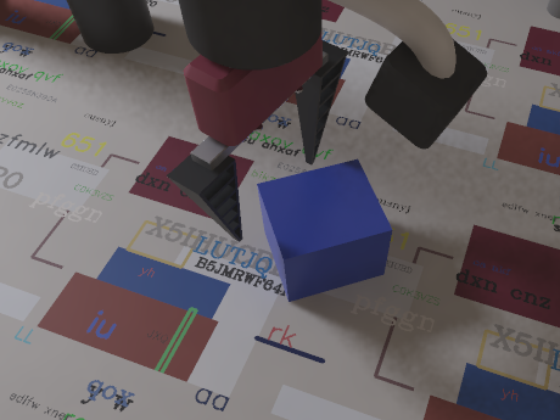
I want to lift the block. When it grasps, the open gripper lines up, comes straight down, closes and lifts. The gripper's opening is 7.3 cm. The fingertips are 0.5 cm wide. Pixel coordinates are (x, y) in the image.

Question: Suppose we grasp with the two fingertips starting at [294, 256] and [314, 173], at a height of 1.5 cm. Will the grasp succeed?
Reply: No.
